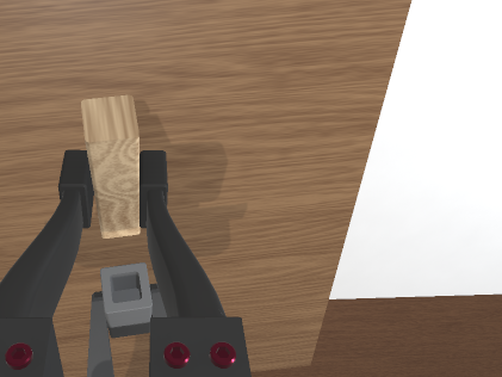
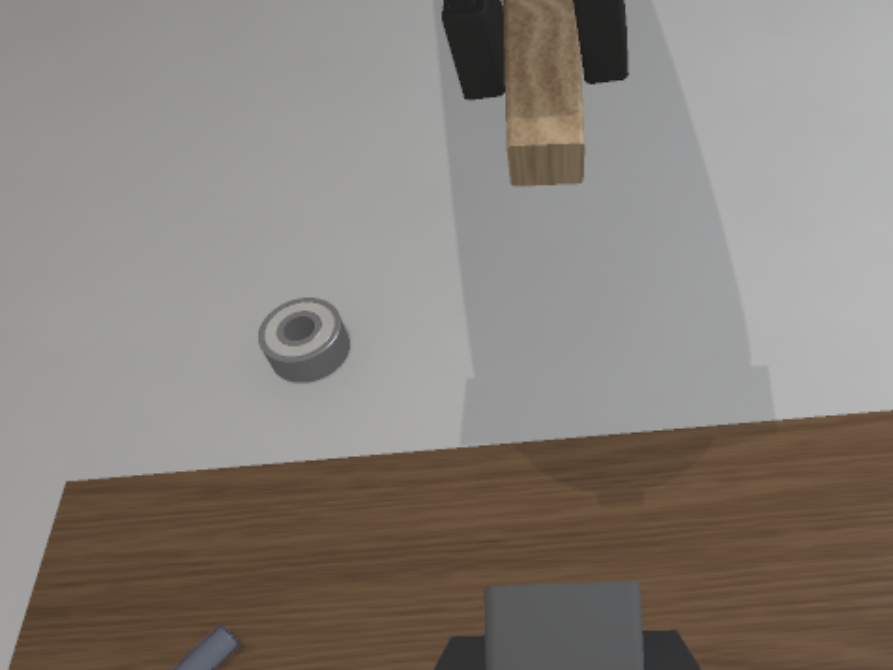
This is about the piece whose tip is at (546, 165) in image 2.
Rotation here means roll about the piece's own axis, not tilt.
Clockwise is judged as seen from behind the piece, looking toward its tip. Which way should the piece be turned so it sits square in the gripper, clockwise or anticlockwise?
Clockwise
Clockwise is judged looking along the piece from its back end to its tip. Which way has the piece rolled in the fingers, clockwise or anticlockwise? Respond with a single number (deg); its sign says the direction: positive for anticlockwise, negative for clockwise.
+8
